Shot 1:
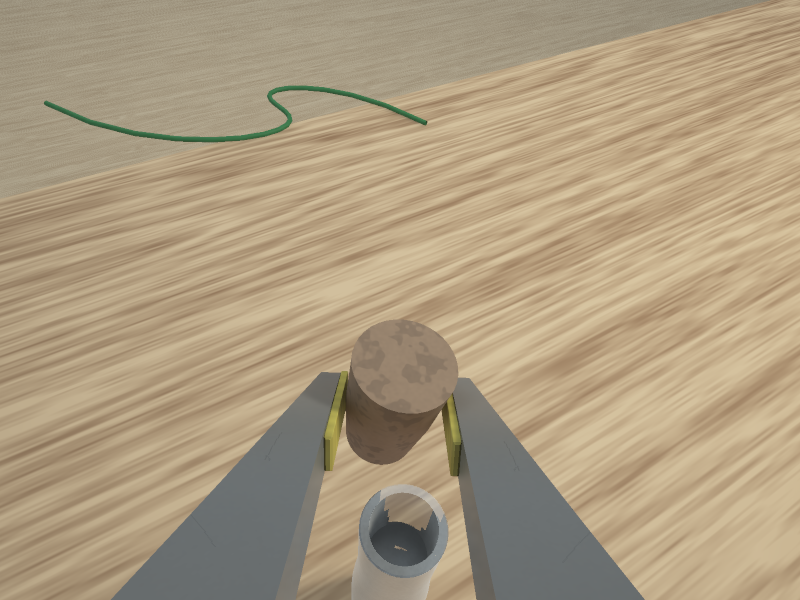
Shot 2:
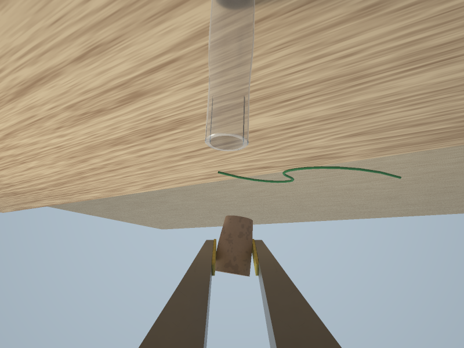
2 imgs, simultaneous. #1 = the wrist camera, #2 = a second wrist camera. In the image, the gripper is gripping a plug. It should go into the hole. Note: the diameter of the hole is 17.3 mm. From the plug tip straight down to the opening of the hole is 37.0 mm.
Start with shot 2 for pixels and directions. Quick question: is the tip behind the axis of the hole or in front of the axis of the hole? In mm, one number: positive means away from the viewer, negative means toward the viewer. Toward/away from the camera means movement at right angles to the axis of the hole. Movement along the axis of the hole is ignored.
7.6

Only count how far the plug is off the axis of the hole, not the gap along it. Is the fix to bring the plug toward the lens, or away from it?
Toward the lens, 7.6 mm.

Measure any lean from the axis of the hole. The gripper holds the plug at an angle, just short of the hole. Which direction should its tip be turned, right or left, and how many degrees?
Left, 6.8 degrees

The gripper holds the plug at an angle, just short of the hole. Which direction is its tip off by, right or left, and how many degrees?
Right, 6.8 degrees
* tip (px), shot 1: [380, 431]
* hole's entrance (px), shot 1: [403, 527]
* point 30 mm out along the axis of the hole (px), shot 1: [415, 483]
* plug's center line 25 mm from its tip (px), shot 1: [404, 366]
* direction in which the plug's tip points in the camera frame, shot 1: [-0.17, 0.61, 0.78]
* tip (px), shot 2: [239, 218]
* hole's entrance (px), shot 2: [226, 143]
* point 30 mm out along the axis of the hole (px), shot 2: [224, 200]
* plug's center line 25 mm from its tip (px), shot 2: [231, 271]
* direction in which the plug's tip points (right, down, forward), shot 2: [0.16, -0.94, 0.31]
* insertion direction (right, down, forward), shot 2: [0.04, -0.95, 0.30]
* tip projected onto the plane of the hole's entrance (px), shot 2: [241, 149]
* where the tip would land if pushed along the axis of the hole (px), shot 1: [374, 495]

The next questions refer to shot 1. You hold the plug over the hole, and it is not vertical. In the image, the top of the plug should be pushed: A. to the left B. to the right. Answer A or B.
A
